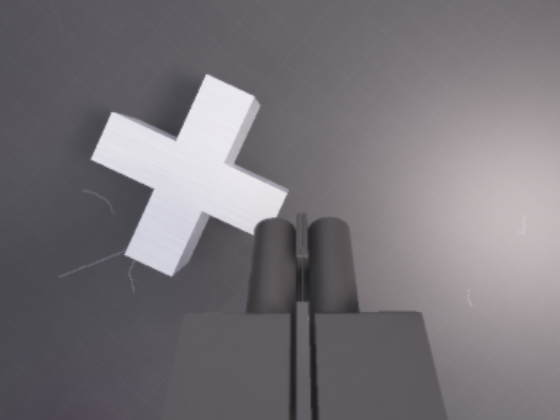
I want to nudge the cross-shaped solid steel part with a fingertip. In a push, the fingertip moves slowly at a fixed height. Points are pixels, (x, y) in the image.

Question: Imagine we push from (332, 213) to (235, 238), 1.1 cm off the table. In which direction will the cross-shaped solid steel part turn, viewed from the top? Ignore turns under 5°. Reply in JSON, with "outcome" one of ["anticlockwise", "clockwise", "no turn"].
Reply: {"outcome": "clockwise"}
